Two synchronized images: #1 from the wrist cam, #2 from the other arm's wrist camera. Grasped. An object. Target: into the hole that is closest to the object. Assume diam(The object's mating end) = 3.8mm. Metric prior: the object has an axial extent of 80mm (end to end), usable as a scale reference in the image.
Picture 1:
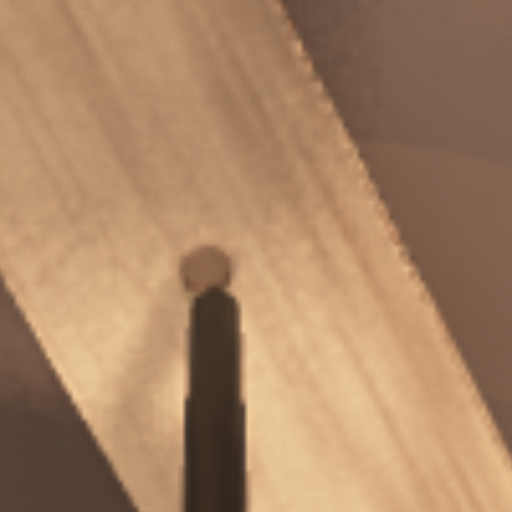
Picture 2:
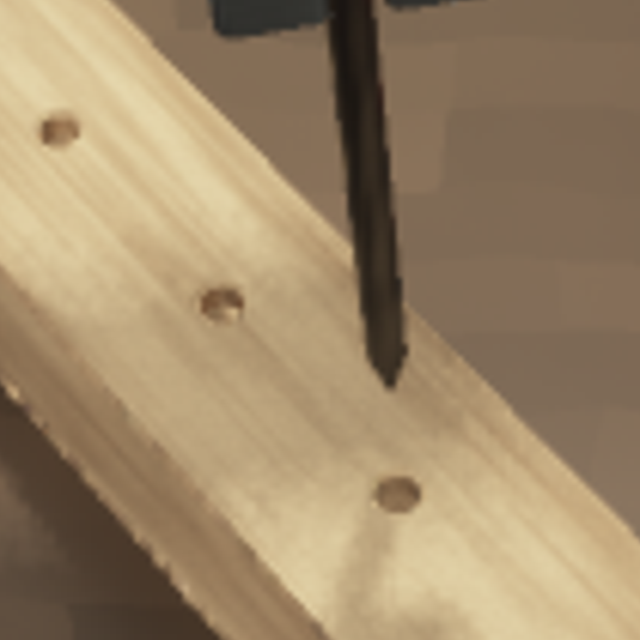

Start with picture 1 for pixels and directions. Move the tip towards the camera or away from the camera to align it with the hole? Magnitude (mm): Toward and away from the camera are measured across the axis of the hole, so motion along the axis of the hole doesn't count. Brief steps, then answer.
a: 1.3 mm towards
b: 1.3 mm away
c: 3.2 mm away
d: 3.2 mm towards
Picture 1: tip at [215, 287], hole at [207, 274]
Picture 2: tip at [390, 389], hole at [398, 491]
Let g be the gap along the axis, d the offset away from picture 1's camera, and s the offset to the right in picture 1
s ≈ 0.5 mm
In picture 1 it looks 1.1 mm out along the axis: 0.34 g + 0.94 d = 1.1
In picture 2 it looks 9.4 mm out along the axis: 0.56 g - 0.8 d + 0.23 s = 9.4
Solving: g = 12.0 mm, d = -3.2 mm
So: c
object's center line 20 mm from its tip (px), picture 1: [215, 391]
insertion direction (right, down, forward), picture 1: [-0.04, -0.20, 0.98]
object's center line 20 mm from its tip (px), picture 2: [375, 248]
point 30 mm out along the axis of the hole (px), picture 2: [391, 293]
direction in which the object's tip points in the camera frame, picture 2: [0.03, 0.44, 0.90]
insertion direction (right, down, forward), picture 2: [-0.02, 0.45, 0.89]
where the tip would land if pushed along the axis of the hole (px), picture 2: [393, 464]
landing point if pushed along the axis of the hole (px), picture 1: [208, 236]
